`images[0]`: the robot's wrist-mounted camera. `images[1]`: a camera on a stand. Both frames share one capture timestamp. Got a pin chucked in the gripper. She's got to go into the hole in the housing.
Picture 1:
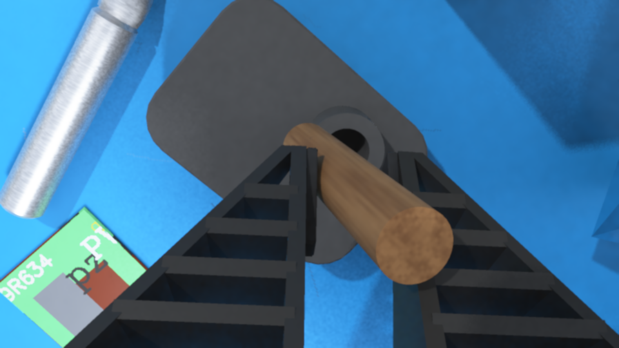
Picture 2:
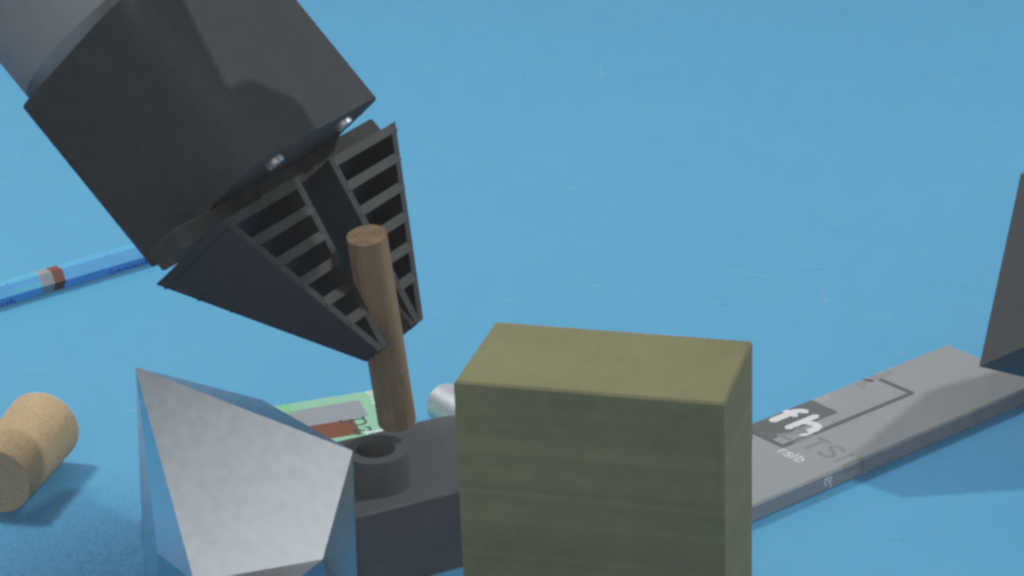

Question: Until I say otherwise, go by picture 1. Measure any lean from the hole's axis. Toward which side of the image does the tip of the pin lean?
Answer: Left
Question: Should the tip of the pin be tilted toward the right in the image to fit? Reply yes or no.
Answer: yes
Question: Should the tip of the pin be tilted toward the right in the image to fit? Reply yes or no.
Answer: yes
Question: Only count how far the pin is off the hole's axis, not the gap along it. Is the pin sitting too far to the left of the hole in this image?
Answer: Yes
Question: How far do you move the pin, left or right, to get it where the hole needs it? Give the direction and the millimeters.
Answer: 9.0 mm right
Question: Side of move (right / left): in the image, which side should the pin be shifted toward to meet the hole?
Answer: Right
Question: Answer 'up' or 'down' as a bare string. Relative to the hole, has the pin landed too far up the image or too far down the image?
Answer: up
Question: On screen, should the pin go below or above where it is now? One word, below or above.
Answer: below
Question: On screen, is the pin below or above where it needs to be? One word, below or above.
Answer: above
